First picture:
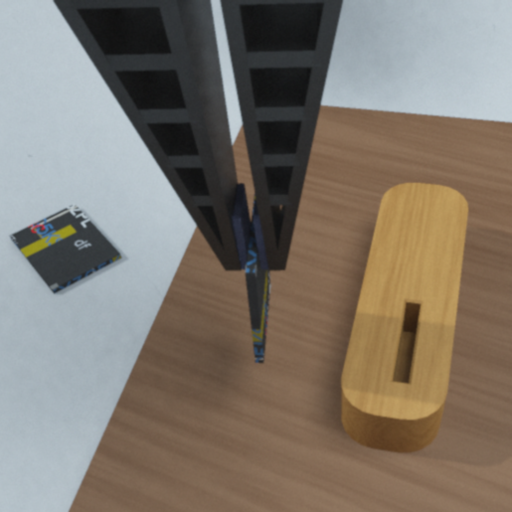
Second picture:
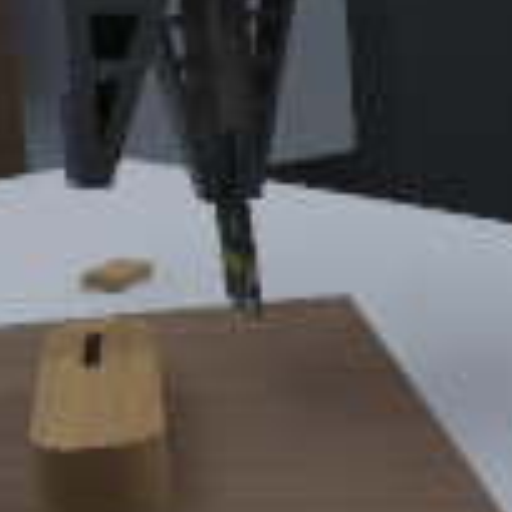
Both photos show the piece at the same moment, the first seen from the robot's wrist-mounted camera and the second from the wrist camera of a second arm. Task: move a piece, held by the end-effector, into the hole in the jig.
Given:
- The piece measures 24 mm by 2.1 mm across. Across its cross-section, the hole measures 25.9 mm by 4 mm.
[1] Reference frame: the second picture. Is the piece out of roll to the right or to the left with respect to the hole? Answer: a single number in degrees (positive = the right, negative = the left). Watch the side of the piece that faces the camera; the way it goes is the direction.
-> 10
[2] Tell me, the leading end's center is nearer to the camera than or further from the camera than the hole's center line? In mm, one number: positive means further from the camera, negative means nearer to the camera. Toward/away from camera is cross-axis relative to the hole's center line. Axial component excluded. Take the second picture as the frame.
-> 5.9
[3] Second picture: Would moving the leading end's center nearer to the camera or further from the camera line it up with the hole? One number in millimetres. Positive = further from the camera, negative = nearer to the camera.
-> -5.9
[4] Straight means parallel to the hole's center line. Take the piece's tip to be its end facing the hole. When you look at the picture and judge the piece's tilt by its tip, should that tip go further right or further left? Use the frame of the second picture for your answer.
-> The tip should go further left.
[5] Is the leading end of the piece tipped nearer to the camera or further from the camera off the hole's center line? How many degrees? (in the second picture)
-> nearer, 2 degrees
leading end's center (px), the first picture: x=263, y=323
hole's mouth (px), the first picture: x=407, y=339
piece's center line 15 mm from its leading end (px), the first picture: x=259, y=283
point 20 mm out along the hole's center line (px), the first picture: x=414, y=284
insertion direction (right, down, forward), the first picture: [0.03, 0.58, 0.81]
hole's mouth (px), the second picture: x=92, y=348
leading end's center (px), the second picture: x=244, y=307
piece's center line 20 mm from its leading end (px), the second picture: x=234, y=223
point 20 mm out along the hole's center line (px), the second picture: x=83, y=263
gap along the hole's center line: 4.8 mm
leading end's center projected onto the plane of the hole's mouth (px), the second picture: x=246, y=327
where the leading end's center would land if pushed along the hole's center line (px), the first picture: x=265, y=335
